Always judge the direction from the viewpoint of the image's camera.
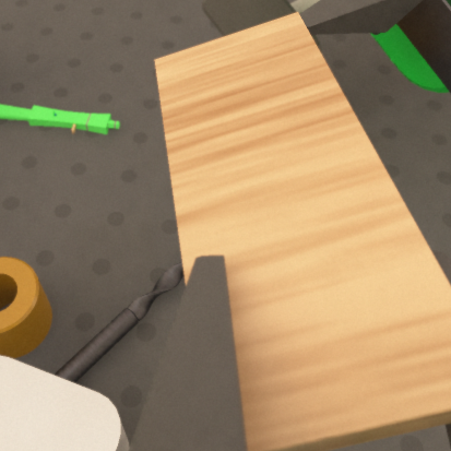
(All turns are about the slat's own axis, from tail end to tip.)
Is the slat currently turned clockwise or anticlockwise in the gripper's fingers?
anticlockwise
